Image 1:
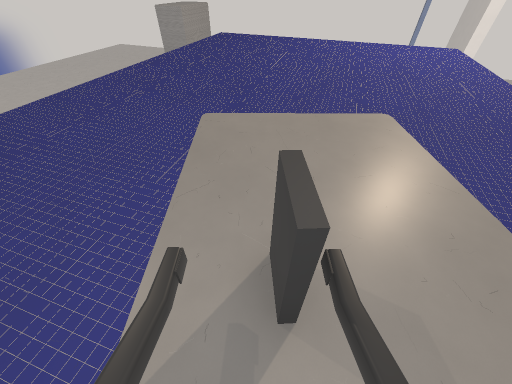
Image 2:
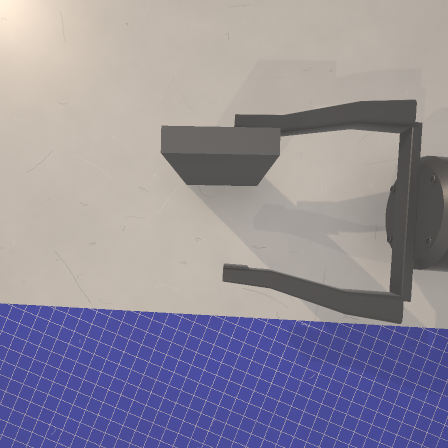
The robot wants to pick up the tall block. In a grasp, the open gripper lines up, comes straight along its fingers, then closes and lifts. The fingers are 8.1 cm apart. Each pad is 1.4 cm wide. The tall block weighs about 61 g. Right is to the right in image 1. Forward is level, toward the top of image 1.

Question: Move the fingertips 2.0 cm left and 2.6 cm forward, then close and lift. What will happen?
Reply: A finger hits the tall block on the way in.

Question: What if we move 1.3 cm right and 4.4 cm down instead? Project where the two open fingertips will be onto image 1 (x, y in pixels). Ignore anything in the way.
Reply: (215, 288) and (328, 289)

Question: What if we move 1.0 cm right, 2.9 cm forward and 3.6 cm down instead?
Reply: (214, 247) and (317, 248)
